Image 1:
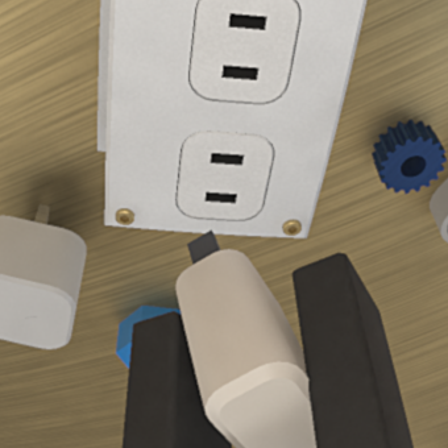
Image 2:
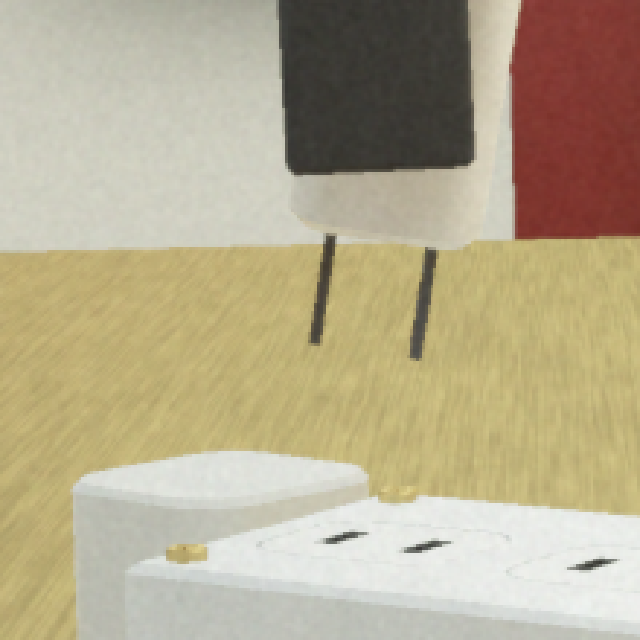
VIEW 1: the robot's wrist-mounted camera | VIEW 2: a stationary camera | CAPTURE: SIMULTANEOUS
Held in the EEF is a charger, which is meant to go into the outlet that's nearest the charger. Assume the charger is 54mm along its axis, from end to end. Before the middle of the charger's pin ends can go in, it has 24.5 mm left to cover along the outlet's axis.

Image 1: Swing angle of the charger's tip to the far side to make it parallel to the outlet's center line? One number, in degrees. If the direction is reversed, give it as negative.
-16

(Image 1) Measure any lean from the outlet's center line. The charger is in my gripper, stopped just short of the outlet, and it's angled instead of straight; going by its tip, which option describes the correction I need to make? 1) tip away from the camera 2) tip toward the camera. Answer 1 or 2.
2

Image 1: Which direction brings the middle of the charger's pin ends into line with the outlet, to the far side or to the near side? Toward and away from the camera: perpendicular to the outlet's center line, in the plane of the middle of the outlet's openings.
Near side

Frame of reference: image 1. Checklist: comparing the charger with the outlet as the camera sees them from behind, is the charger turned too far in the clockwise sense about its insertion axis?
No

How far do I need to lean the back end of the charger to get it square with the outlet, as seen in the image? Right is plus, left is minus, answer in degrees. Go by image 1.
-10°

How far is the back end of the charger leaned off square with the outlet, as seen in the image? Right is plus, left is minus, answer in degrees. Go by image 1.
10°
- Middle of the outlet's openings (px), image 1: (223, 178)
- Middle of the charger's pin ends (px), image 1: (214, 258)
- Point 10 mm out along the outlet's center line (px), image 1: (225, 204)
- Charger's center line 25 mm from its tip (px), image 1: (238, 321)
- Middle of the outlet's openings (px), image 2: (383, 541)
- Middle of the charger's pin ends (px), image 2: (365, 343)
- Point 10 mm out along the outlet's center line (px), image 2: (381, 462)
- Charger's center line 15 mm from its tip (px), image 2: (382, 234)
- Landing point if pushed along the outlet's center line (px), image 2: (371, 535)
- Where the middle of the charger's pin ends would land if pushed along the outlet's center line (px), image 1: (212, 189)

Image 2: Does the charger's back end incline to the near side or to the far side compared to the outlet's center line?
Near side

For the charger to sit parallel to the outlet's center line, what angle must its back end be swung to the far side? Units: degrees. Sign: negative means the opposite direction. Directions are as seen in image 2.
16
